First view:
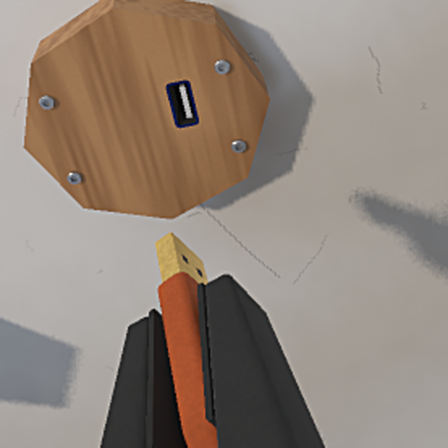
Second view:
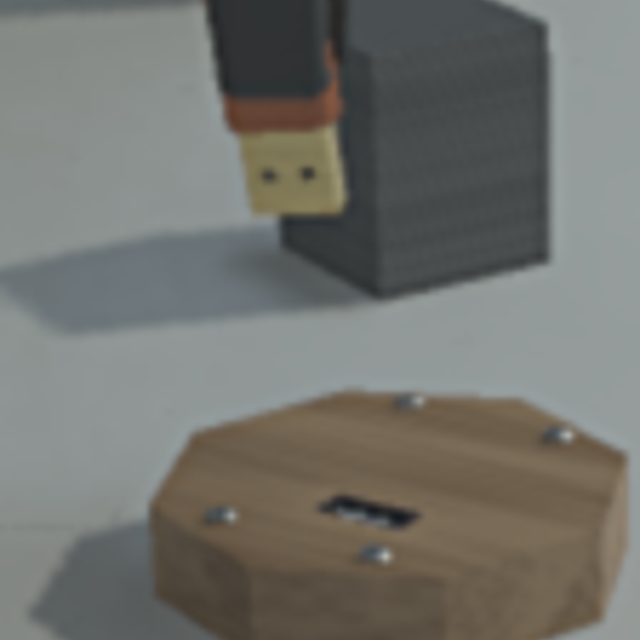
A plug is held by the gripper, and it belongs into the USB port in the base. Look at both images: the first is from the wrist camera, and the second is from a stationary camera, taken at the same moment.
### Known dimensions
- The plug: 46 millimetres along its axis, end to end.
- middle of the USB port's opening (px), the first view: (182, 104)
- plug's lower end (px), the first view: (178, 251)
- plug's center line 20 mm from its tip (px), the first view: (197, 330)
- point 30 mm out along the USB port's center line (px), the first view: (186, 175)
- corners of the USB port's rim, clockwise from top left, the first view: (168, 86), (187, 82), (196, 122), (178, 126)
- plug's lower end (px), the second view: (298, 207)
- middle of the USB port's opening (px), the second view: (368, 512)
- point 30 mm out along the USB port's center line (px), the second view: (360, 299)
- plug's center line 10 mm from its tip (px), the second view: (286, 136)
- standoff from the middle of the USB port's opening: 38.9 mm
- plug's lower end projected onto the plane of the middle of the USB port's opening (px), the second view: (311, 481)
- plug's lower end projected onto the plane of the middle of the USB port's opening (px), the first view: (175, 146)
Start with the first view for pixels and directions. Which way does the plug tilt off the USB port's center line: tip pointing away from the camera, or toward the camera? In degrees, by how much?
toward, 1°
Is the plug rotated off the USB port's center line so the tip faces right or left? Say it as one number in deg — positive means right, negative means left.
-8
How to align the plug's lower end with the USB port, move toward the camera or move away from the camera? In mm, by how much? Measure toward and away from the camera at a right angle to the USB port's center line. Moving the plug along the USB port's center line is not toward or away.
toward, 13.3 mm
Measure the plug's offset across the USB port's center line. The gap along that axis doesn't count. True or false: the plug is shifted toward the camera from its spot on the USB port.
False
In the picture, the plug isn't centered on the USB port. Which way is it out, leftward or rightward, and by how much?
Leftward, 2.5 mm
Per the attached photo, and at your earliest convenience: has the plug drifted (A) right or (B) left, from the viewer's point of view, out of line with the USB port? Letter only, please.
B
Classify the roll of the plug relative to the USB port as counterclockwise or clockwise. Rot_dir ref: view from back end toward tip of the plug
counterclockwise
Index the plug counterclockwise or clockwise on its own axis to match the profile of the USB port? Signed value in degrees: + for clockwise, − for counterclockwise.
24
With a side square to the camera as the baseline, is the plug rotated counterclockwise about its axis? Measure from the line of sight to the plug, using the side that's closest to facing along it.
yes
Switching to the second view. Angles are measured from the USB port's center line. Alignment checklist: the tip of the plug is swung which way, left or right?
right
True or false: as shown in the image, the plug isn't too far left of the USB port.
False
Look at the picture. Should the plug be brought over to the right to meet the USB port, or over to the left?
right
